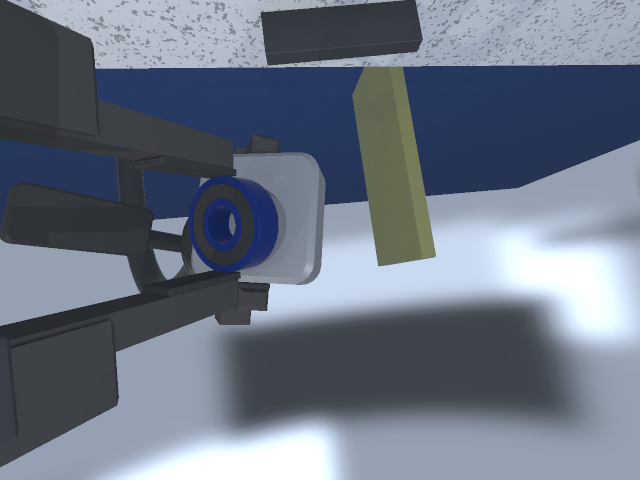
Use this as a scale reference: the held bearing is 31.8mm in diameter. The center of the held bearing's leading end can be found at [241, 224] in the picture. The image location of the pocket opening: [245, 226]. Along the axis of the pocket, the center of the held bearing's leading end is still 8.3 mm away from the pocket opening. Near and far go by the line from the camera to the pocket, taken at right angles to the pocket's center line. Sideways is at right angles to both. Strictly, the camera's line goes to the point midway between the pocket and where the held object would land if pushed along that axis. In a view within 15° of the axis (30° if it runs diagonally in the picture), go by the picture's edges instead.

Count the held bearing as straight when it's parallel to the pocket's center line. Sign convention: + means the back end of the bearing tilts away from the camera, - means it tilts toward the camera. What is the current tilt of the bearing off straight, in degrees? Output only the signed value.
+10.5

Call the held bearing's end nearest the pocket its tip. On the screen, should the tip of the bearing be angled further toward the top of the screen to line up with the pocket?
No

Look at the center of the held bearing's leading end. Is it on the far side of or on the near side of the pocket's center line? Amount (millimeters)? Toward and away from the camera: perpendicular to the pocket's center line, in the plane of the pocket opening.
Near side, 2.3 mm
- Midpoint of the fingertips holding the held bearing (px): [226, 224]
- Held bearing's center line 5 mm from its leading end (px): [231, 224]
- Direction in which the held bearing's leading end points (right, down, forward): [0.46, -0.07, 0.89]
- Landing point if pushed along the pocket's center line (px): [250, 228]
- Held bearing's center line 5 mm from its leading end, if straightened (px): [235, 221]
